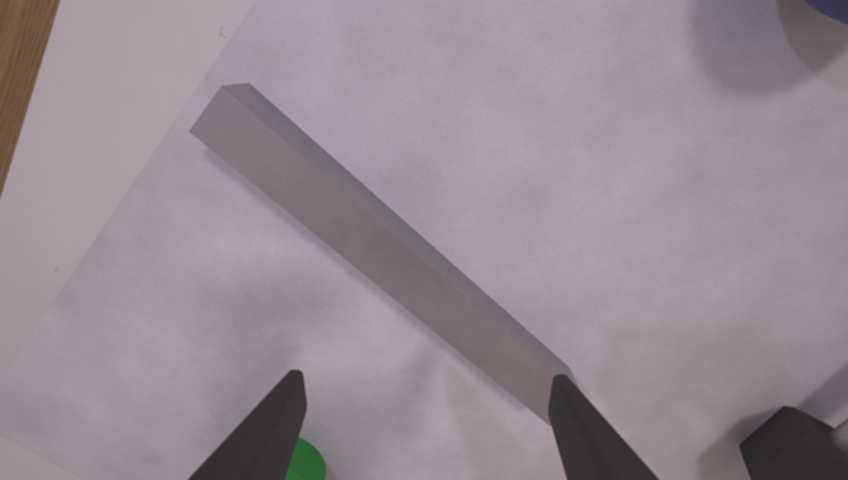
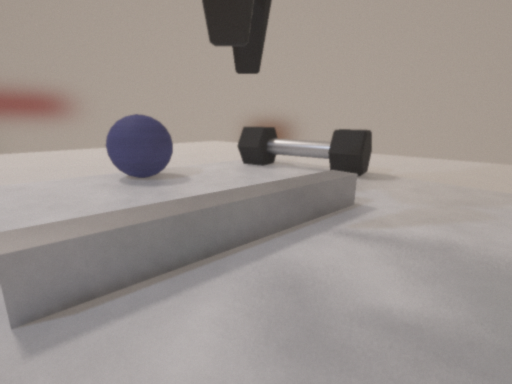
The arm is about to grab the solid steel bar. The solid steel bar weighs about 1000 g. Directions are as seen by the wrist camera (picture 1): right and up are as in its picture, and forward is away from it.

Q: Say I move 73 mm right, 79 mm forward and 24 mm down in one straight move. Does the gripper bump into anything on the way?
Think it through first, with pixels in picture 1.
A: Path of the gripper's tip: [427, 391] to [578, 381]
Height above the table: 97 mm to 32 mm
Nothing is in the way.
Answer: No.
